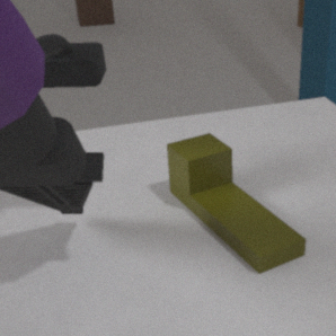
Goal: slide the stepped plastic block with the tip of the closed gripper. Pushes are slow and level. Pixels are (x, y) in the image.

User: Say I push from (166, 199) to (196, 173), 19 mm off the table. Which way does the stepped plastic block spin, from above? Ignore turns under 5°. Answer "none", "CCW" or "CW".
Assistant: CW
